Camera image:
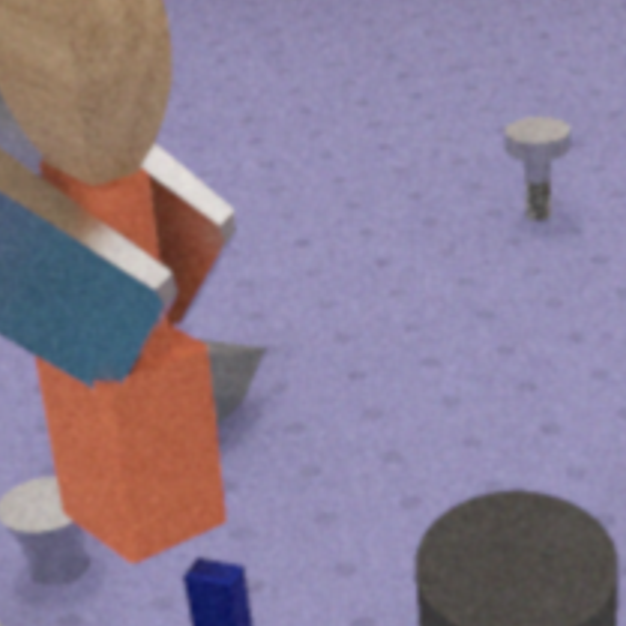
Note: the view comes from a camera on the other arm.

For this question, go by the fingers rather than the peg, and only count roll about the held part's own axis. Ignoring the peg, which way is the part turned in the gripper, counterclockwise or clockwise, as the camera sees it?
It's turned clockwise in the gripper.
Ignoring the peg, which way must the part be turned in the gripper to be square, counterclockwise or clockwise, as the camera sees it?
It must be turned counterclockwise in the gripper.
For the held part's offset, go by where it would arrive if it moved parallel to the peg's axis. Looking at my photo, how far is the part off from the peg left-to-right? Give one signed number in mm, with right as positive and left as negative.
-5.5 mm
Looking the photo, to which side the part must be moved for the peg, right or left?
Right
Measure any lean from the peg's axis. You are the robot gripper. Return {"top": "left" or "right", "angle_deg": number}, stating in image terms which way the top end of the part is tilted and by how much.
{"top": "right", "angle_deg": 2}
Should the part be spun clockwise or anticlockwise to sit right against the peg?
anticlockwise
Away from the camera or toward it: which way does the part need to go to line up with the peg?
toward
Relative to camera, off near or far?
Far
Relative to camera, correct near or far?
Near
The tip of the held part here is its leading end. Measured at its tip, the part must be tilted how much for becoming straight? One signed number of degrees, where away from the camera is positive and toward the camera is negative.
+3°
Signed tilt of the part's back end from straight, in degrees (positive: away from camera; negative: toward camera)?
+3°
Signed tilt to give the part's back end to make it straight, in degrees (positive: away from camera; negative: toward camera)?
-3°
